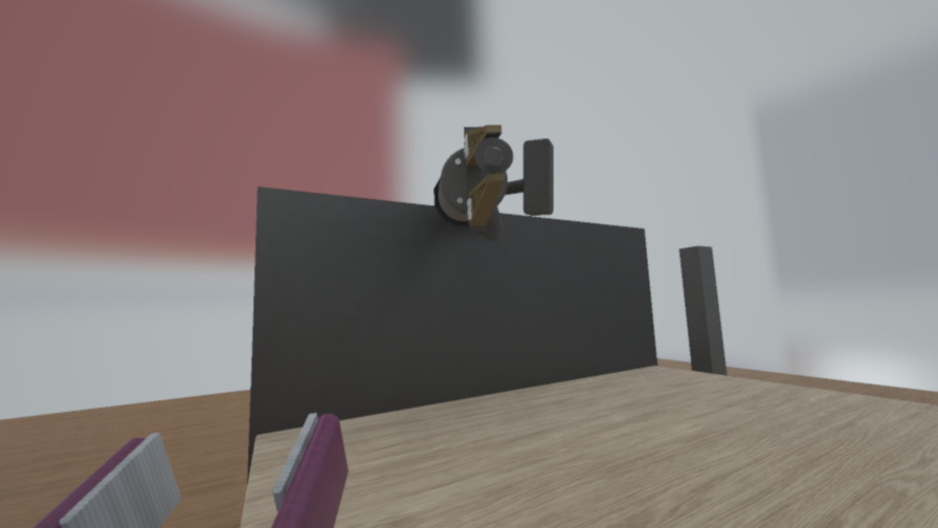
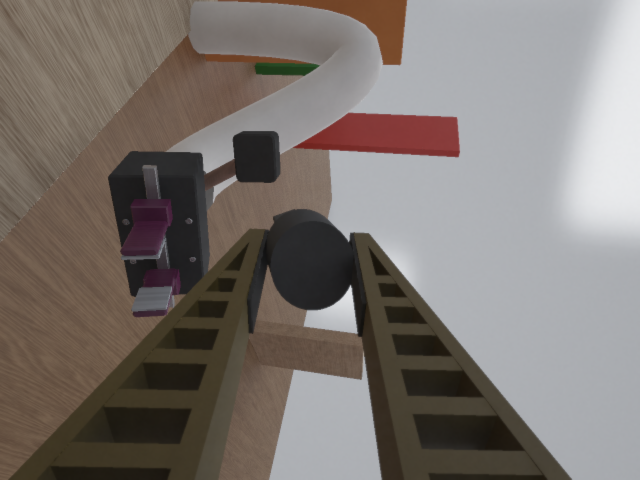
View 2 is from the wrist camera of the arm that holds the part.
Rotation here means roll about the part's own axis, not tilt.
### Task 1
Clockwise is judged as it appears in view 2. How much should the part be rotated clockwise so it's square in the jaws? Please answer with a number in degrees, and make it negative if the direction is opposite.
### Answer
+18.8
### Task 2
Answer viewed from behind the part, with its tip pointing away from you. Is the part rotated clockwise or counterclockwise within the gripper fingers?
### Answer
counterclockwise
